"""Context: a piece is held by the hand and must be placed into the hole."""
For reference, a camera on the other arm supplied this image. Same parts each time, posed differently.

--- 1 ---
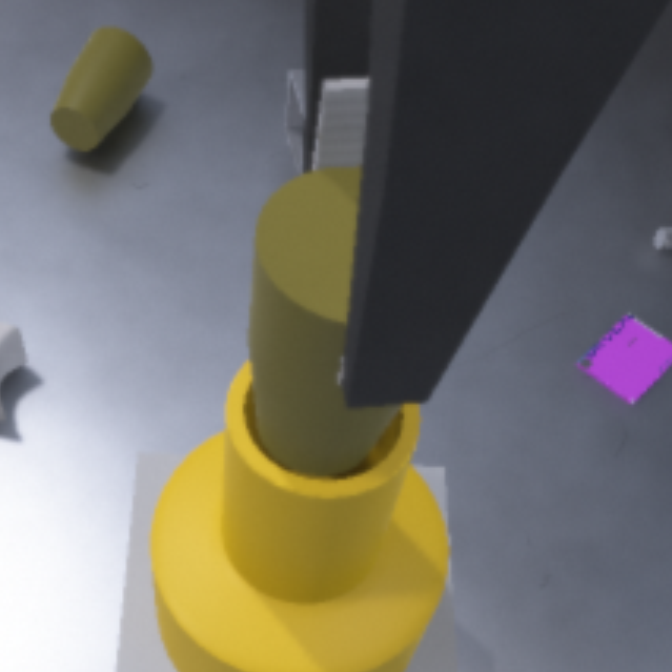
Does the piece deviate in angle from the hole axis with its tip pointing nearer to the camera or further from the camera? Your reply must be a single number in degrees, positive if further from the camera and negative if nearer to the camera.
-1
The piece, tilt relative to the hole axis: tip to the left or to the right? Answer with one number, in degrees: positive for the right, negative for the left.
-2
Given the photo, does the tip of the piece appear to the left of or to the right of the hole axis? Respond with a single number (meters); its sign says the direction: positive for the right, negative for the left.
-0.0007
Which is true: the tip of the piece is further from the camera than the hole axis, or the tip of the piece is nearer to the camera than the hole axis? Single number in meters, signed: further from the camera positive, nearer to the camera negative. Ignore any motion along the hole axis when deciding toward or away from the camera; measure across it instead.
-0.0034
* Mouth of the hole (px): (323, 411)
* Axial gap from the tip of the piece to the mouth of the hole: 0.0006 m

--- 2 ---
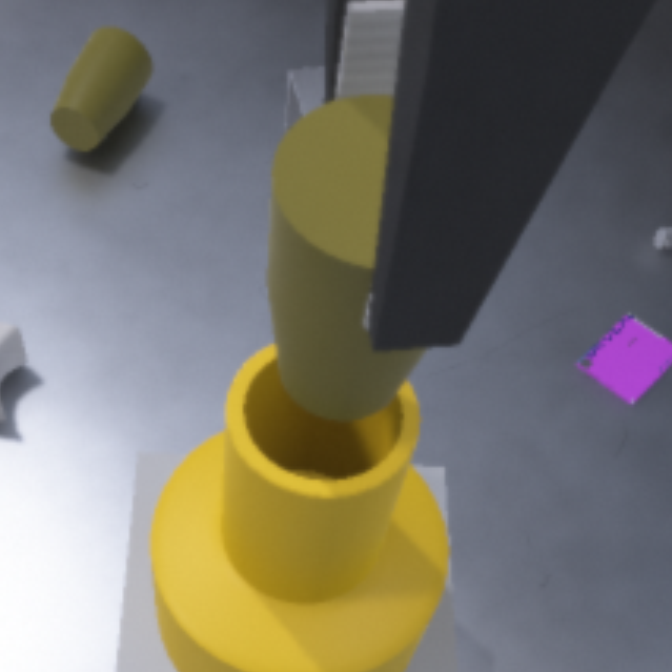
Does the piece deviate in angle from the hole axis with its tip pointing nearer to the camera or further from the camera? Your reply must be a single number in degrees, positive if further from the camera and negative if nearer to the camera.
3
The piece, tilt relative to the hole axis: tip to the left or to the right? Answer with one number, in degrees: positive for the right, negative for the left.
-1
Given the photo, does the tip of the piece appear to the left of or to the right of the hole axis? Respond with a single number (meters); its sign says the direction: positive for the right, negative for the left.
0.0015
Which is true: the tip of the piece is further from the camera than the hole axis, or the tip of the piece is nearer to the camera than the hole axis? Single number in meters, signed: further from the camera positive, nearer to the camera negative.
0.0019
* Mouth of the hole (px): (323, 411)
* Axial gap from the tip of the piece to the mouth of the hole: 0.0111 m

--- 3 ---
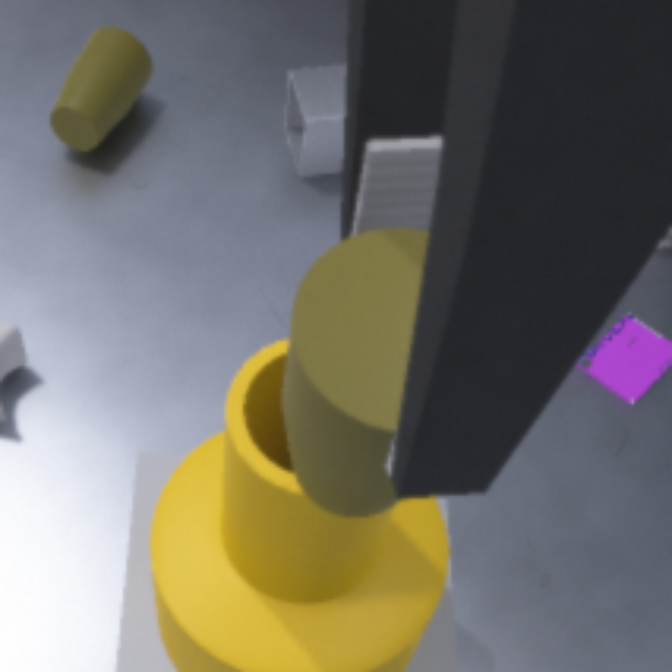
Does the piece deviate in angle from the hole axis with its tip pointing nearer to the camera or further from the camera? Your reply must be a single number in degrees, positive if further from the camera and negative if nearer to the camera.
9
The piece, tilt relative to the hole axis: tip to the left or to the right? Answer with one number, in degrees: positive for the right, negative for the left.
-3
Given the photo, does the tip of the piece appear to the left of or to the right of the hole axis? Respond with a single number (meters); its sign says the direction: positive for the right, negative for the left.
0.0067
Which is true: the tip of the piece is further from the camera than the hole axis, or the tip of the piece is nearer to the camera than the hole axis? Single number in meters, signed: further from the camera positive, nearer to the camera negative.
-0.0110
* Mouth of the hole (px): (323, 411)
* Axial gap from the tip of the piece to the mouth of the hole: 0.0044 m

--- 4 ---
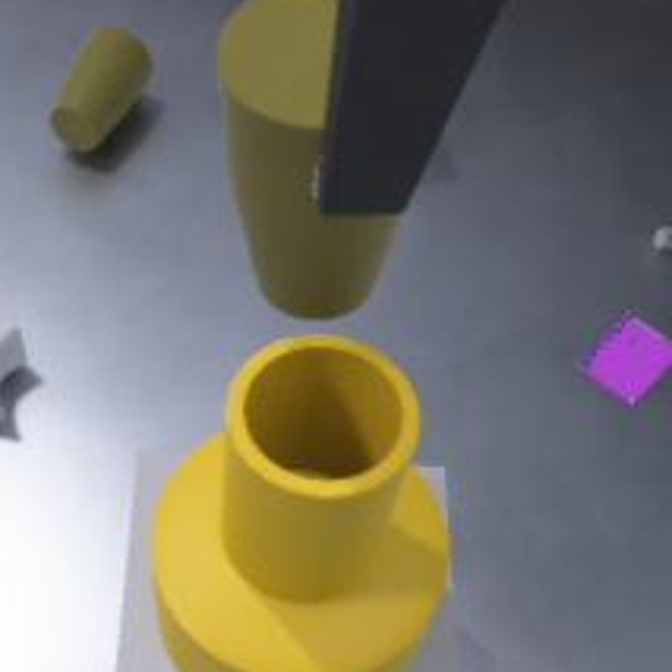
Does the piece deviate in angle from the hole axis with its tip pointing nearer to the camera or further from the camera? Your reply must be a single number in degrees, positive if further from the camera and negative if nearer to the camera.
2
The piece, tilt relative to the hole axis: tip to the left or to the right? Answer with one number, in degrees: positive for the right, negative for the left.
4
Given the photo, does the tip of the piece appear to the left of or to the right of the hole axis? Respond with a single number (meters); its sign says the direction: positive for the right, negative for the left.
-0.0050
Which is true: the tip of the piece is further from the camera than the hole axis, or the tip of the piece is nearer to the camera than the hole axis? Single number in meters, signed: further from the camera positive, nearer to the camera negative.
0.0165
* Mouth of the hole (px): (323, 411)
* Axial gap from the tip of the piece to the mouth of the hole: 0.0169 m

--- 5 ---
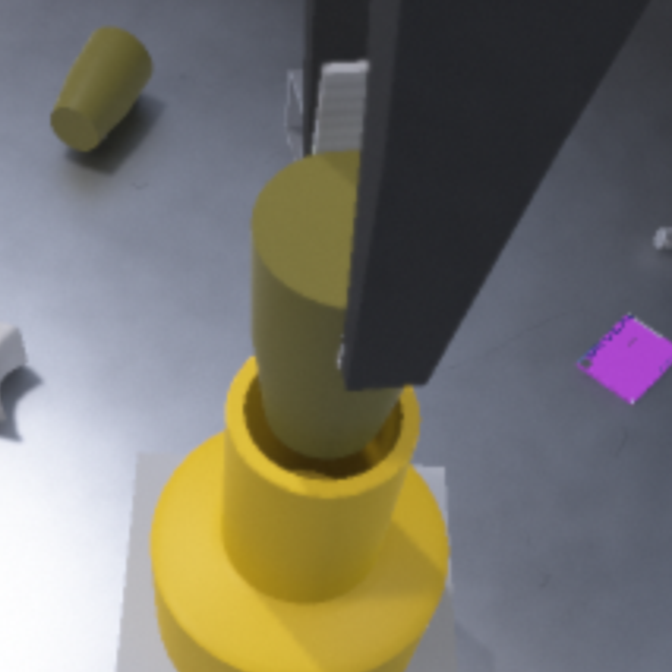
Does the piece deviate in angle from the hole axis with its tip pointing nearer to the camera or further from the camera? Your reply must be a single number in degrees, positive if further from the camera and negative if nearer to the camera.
0
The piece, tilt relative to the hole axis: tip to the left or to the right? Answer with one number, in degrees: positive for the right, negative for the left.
0
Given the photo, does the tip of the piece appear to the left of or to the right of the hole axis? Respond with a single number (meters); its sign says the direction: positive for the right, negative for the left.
0.0000
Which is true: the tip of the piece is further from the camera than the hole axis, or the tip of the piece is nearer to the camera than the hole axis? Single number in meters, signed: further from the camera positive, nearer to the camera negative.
0.0000
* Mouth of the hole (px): (323, 411)
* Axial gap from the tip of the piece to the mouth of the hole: 0.0011 m
